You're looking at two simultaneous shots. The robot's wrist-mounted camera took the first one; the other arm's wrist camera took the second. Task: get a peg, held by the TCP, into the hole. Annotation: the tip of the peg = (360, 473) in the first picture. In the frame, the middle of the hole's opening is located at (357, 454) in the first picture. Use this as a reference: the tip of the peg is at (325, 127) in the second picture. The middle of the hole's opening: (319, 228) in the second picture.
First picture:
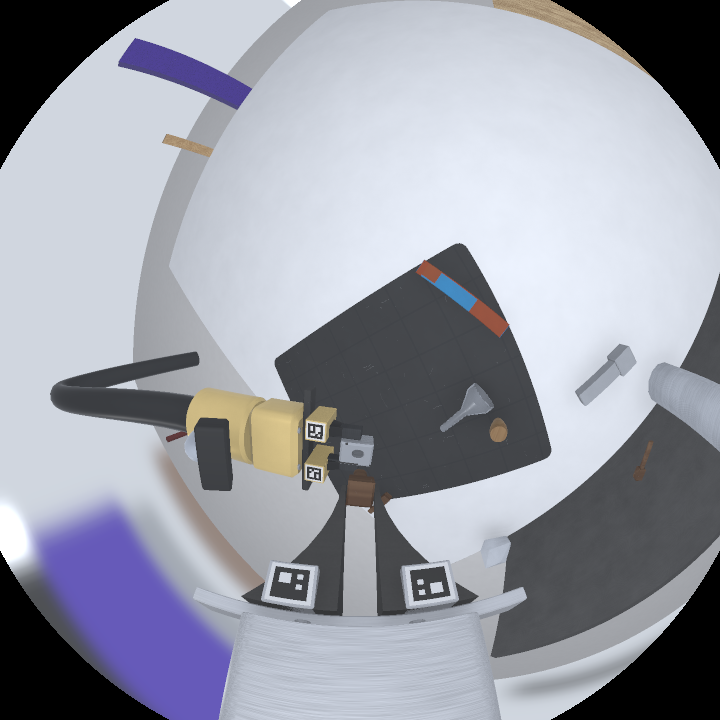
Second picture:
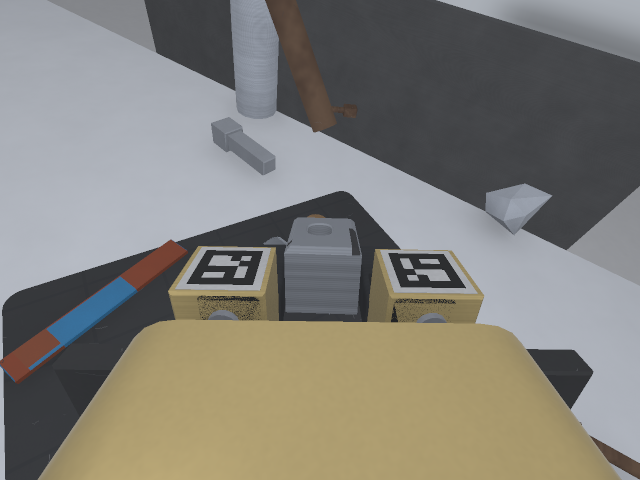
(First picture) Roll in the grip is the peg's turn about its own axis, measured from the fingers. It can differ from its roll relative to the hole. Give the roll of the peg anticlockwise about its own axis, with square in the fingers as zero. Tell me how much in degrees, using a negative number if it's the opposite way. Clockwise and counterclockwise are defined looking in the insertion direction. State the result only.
-6
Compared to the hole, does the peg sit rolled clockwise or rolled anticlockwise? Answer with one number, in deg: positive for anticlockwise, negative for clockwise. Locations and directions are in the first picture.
1
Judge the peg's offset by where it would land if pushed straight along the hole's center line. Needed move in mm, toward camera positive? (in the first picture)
0.9 mm
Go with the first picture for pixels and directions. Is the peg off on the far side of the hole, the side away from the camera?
Yes
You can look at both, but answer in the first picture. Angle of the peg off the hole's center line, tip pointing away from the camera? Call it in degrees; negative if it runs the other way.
22
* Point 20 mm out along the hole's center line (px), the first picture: (357, 466)
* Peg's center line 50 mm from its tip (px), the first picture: (360, 490)
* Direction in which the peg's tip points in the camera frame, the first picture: [0.00, 0.27, 0.96]
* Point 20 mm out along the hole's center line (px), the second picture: (321, 161)
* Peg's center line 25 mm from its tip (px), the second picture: (289, 26)
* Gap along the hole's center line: 28.9 mm
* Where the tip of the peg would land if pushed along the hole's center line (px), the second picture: (322, 226)
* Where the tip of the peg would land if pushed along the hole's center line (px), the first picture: (360, 455)
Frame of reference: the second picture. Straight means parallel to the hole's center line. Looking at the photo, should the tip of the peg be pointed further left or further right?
It should be pointed further left.
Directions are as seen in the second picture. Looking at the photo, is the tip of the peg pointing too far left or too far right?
It's pointing too far right.
